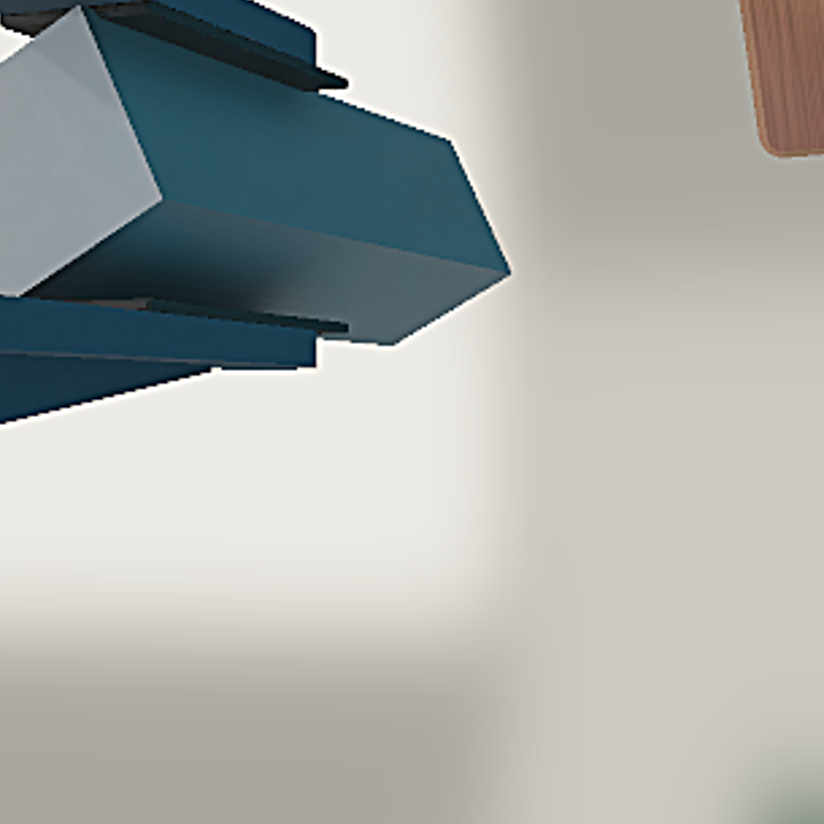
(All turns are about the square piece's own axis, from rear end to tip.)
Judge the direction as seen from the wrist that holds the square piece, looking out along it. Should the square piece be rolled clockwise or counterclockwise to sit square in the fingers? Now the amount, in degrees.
27 deg clockwise
